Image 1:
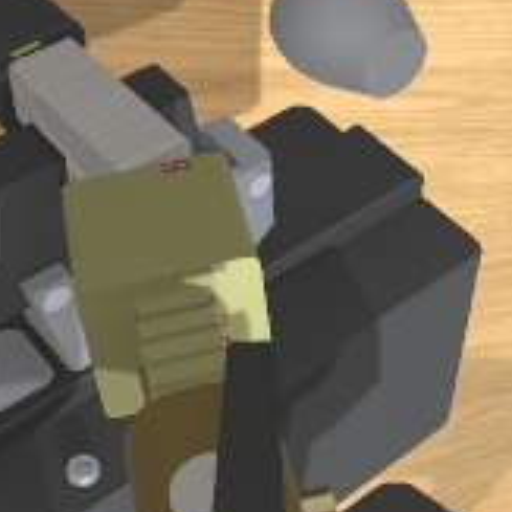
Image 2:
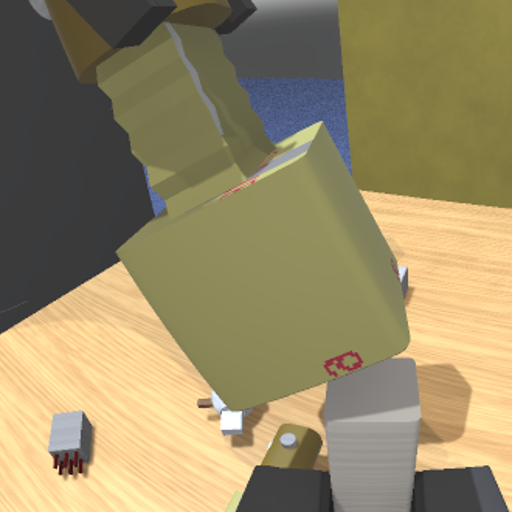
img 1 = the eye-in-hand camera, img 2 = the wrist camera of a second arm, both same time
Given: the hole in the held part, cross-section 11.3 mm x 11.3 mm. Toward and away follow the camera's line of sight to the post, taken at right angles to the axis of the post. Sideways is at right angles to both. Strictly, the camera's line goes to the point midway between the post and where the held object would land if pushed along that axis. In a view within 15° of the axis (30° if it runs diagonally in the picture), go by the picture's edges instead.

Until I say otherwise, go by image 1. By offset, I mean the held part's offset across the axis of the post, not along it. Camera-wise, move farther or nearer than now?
Farther
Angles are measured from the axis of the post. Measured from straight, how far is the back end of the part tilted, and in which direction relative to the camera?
18°, toward the camera
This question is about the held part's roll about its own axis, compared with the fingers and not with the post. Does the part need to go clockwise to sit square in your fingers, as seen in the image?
Yes
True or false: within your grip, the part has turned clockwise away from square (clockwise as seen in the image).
False
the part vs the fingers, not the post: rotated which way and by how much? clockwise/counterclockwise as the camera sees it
counterclockwise, 6°
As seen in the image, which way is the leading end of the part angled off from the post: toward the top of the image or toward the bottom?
top
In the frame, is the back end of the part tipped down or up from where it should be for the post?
down
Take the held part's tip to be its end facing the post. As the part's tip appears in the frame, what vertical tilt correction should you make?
Tip tilted down
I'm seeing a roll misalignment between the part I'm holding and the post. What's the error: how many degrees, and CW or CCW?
3° CCW
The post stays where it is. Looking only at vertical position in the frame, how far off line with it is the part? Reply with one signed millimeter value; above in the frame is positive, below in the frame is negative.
-4.2 mm
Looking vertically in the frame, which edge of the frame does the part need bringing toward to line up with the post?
The top edge
